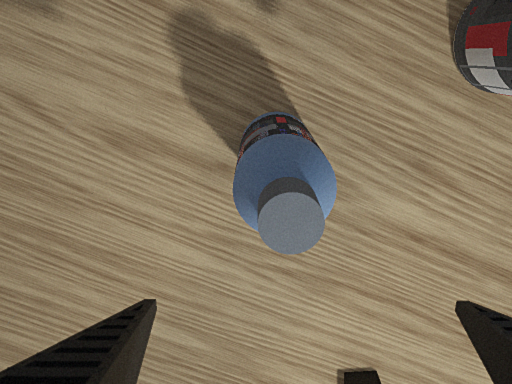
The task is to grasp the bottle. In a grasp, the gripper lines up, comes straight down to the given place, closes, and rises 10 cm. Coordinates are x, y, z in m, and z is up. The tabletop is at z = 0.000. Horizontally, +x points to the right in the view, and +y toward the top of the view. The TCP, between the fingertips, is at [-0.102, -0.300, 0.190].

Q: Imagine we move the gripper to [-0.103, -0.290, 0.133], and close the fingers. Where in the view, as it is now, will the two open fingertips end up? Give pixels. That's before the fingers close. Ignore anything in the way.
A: [180, 213] and [397, 213]

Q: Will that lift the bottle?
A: Yes.

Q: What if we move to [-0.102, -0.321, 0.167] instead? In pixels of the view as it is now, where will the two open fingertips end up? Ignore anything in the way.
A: [173, 318] and [421, 319]

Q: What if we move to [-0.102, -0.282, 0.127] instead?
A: [185, 193] and [399, 193]
